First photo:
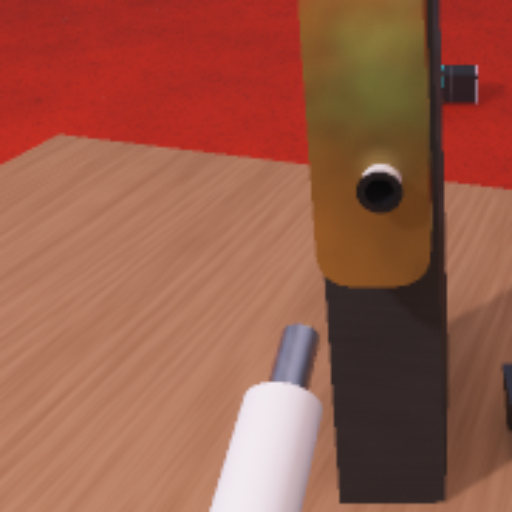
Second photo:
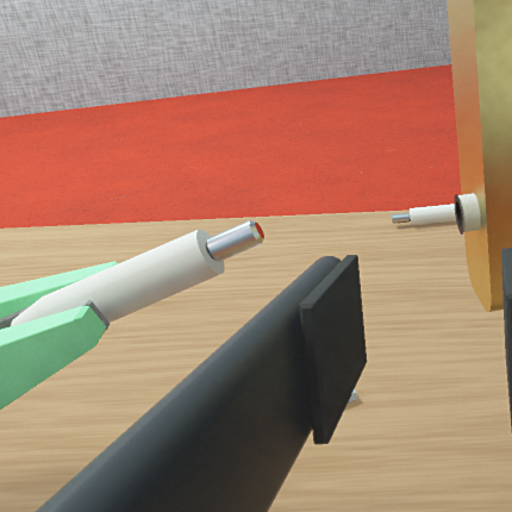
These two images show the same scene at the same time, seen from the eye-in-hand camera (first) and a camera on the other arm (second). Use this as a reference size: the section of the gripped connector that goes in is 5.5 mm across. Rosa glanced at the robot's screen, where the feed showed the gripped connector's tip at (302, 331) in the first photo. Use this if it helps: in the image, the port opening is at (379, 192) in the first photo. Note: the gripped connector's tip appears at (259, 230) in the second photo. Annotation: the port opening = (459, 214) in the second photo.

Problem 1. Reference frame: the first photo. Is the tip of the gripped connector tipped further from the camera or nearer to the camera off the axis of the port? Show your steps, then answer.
Tip at (302, 331)
20 mm back along its center line: (265, 476)
If it were straight, that would be at (269, 440)
The difference has a component of 43.1 px further from the camera
At about 6.8 px/mm, that's 43.1 / 6.8 = 6.3 mm
Its back end leans asin(6.3 / 20) = 18° that way, so its tip points nearer to the camera
Answer: Nearer
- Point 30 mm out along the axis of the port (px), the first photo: (360, 284)
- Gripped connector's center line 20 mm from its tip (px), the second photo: (170, 269)
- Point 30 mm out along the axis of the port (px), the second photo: (317, 235)
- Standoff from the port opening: 41.7 mm
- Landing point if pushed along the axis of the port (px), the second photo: (452, 203)
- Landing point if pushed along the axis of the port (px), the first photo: (343, 191)
